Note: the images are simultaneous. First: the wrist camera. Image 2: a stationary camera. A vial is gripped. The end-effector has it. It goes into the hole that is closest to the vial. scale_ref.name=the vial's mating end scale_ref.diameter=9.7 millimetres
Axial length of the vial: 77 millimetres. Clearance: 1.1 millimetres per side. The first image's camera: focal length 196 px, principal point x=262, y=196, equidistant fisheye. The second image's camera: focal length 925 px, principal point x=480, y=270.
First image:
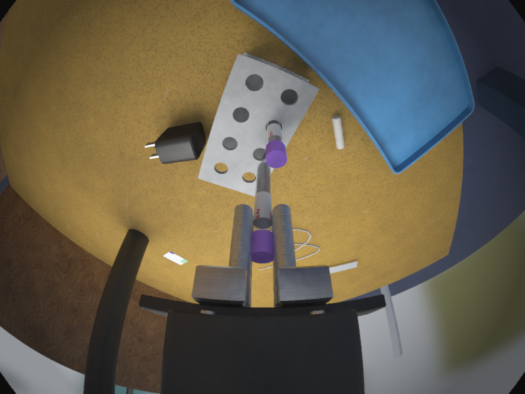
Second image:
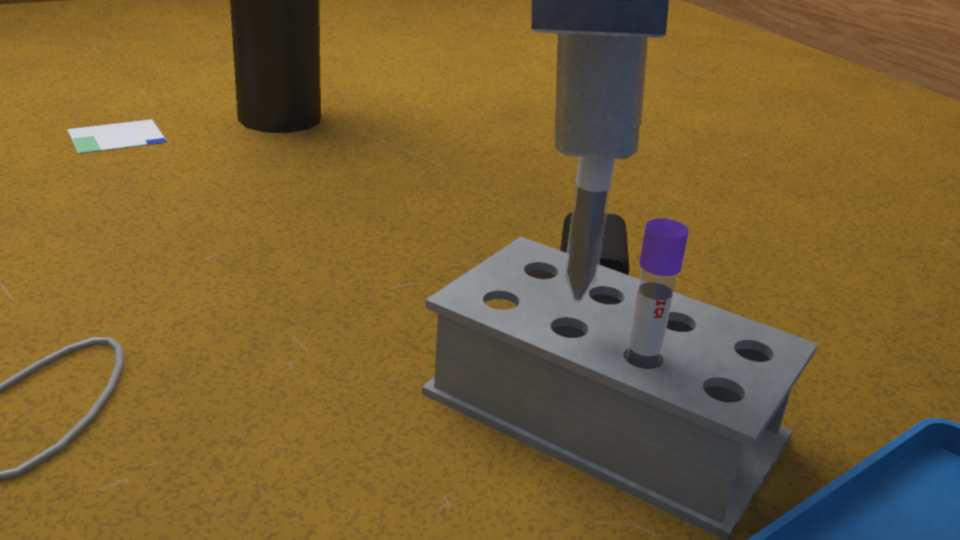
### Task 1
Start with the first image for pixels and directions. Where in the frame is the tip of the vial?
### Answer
x=263, y=161
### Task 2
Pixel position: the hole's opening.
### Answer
x=260, y=154
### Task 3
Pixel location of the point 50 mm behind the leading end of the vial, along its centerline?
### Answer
x=262, y=213
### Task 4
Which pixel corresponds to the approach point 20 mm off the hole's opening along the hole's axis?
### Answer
x=259, y=169
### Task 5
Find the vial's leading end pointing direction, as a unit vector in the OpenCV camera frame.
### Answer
[0.02, -0.69, 0.72]
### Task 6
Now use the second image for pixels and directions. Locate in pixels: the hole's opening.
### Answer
x=569, y=327
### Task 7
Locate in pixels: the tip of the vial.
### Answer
x=577, y=300
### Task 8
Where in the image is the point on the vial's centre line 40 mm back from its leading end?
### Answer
x=594, y=177
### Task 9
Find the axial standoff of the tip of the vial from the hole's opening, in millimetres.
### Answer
11.6 mm
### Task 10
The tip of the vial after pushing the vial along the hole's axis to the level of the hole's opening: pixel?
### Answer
x=572, y=333
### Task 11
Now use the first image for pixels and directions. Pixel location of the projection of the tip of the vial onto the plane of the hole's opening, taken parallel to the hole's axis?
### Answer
x=264, y=153
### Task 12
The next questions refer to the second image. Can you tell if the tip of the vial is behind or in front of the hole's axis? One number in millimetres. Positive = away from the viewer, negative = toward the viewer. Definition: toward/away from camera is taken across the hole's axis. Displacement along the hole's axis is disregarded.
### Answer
-2.9
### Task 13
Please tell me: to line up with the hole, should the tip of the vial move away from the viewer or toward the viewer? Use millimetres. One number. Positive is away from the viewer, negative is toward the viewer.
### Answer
2.9
